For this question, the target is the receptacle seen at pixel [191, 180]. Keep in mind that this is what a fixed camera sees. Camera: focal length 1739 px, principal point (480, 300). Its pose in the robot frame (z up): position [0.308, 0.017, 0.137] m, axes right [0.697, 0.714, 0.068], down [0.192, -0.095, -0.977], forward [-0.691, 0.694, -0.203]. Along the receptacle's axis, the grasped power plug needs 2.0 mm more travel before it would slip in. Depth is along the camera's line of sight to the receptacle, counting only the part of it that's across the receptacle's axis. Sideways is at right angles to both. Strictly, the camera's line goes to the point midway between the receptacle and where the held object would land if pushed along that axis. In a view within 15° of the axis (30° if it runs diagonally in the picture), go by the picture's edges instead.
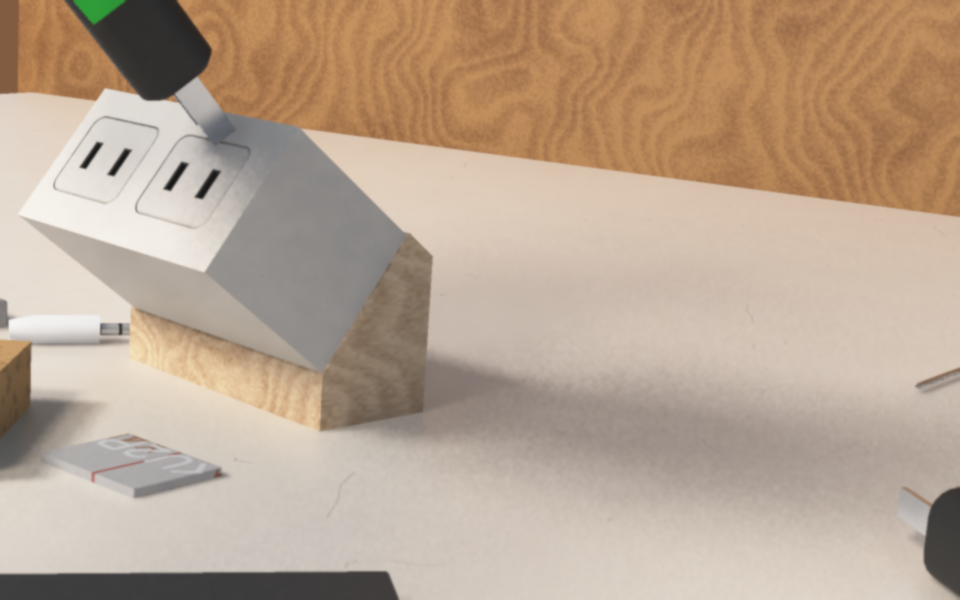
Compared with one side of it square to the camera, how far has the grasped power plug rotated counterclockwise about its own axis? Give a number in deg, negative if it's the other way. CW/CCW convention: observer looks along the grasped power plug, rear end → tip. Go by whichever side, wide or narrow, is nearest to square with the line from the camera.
3
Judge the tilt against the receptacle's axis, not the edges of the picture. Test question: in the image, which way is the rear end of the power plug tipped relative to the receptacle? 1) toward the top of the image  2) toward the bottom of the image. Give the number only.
1
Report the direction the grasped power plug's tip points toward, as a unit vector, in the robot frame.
[0.00, 0.68, -0.73]
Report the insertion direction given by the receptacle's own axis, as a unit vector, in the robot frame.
[0.00, 0.79, -0.62]
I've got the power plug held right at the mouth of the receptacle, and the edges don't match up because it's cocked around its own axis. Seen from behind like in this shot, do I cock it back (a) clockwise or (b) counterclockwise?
b
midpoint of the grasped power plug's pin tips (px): (216, 127)
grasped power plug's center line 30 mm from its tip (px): (144, 32)
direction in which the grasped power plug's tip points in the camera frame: [0.44, 0.65, 0.62]
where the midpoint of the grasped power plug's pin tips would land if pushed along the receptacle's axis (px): (221, 132)
